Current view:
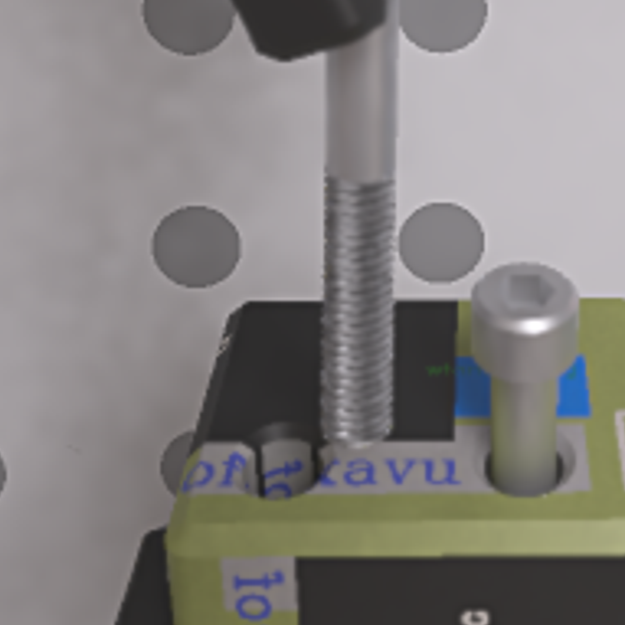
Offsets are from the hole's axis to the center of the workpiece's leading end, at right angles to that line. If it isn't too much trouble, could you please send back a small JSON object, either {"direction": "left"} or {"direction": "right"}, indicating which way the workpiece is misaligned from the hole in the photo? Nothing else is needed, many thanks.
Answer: {"direction": "right"}
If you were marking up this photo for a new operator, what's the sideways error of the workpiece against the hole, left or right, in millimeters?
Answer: Right, 5 mm
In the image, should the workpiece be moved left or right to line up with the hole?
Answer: Left
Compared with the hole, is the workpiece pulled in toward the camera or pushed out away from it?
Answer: Pulled in
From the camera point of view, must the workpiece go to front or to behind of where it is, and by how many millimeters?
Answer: To behind, 4 mm
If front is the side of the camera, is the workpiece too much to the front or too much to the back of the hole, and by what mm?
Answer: Too much to the front, 4 mm.
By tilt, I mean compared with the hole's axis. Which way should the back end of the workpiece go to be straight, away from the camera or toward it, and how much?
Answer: Toward the camera, 8 degrees.
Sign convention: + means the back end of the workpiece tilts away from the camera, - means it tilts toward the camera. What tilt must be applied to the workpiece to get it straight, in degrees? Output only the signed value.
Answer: -8
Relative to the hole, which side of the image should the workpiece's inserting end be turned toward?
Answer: Right
